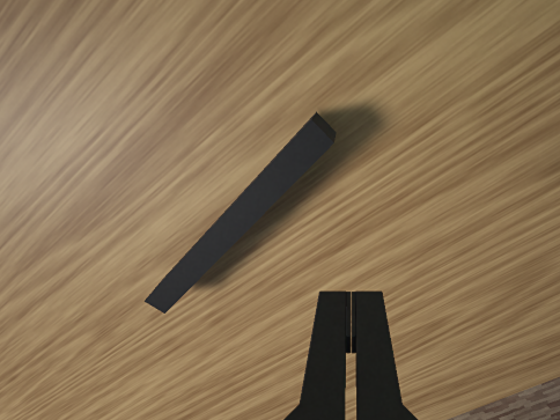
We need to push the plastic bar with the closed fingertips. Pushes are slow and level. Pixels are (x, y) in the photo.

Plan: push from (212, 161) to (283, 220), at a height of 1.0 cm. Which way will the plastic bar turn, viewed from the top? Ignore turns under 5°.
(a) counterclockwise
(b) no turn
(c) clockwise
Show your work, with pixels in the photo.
In the photo, it goes mostly right.
The center of mass is at (232, 223).
The push's line passes above the center of mass.
Pushing right, above the center of mass, turns it clockwise.
Answer: c
